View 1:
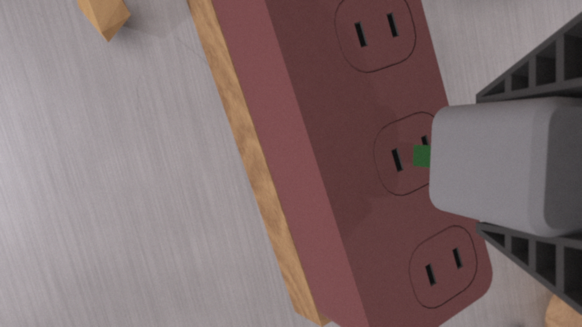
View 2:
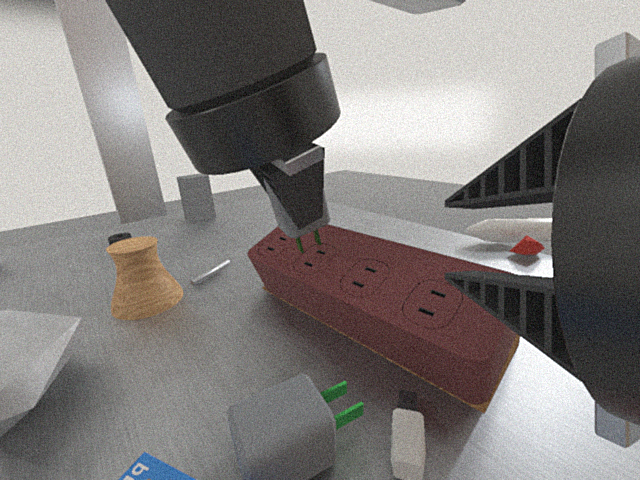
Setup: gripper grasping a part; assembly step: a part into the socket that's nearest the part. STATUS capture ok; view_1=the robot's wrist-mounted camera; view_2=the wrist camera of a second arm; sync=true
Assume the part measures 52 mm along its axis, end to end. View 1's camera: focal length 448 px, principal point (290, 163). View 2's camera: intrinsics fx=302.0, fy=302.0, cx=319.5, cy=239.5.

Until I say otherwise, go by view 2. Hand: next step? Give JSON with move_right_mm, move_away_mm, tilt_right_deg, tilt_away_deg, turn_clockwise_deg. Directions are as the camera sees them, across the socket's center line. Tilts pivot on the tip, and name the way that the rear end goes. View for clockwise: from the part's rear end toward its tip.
{"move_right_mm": 0.3, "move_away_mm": -0.7, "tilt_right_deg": -6, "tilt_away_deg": -5, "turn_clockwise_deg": -20}
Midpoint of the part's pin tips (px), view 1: (432, 155)
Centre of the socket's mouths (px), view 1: (412, 153)
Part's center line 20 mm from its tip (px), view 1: (479, 159)
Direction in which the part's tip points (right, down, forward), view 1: [-0.31, -0.07, 0.95]
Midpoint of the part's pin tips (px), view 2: (310, 247)
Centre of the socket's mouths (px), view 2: (314, 258)
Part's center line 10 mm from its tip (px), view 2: (306, 234)
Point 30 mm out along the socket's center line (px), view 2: (300, 221)
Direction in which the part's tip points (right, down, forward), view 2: [0.20, 0.85, 0.50]
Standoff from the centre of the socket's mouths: 8.9 mm
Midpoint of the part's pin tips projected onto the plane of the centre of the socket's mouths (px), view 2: (314, 257)
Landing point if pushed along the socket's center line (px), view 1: (412, 155)
